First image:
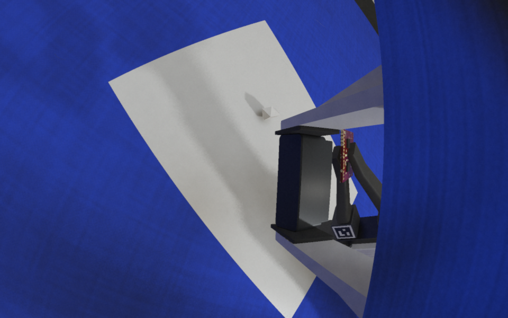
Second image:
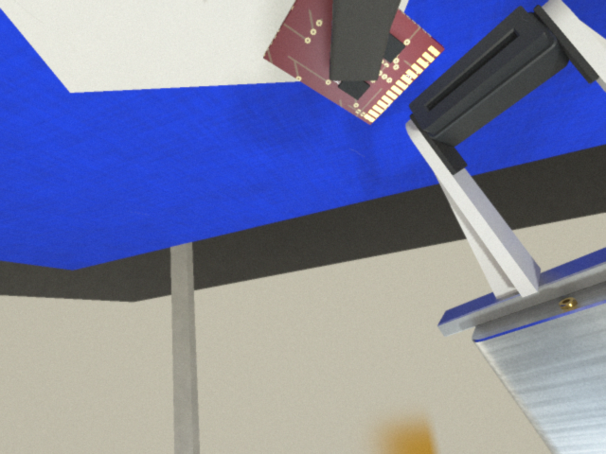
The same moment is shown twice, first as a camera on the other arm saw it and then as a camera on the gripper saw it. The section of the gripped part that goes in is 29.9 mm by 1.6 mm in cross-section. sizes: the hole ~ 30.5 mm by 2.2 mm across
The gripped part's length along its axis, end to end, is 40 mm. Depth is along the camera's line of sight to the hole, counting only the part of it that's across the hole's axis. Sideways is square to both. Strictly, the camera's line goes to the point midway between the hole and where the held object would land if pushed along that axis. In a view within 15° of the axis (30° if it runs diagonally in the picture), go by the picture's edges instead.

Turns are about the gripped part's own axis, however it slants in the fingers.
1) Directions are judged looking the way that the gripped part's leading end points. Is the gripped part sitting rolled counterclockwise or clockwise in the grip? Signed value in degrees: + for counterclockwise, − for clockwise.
11.4
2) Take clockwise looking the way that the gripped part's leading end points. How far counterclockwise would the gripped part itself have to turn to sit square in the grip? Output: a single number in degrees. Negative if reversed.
-11.4
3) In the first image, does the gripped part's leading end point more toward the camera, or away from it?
toward
